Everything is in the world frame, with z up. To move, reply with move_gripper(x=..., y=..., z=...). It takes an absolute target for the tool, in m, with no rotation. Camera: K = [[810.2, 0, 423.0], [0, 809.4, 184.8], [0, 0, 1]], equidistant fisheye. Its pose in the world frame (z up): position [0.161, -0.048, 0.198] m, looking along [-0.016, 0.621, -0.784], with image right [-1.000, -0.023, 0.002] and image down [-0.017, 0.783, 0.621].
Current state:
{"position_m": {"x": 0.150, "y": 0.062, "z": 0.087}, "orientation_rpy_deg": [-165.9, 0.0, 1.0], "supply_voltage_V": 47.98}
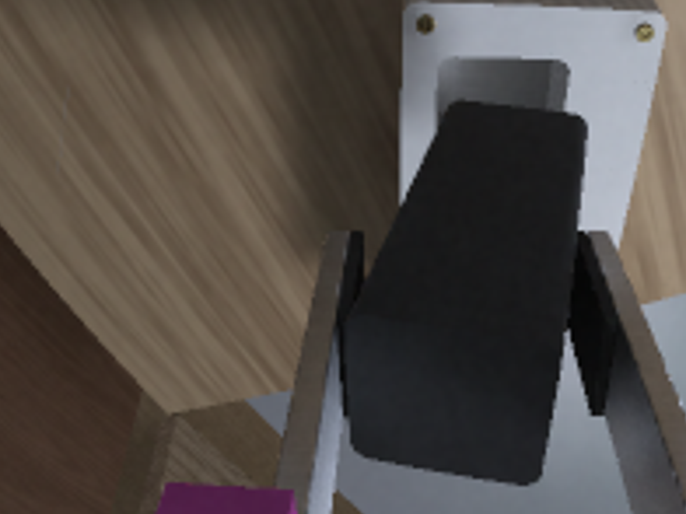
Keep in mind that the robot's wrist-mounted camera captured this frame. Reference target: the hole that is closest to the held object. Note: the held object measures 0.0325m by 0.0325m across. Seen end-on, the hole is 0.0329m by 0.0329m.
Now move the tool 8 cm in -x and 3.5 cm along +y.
move_gripper(x=0.070, y=0.097, z=0.087)
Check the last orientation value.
[-165.9, 0.0, 1.0]
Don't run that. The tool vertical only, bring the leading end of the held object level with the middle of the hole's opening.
move_gripper(x=0.150, y=0.062, z=0.065)
